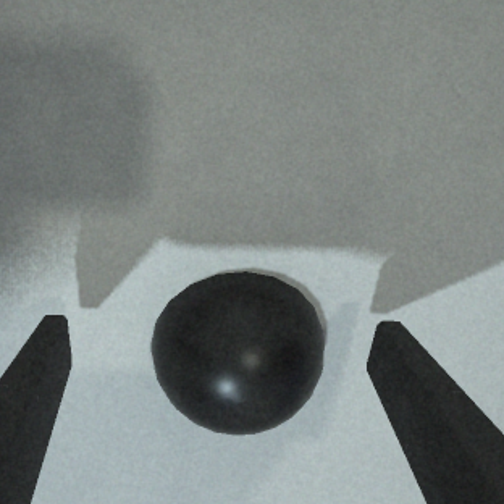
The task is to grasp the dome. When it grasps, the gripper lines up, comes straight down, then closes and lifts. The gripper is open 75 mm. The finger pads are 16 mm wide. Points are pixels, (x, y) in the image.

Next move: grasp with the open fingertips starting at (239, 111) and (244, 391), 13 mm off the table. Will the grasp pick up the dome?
No
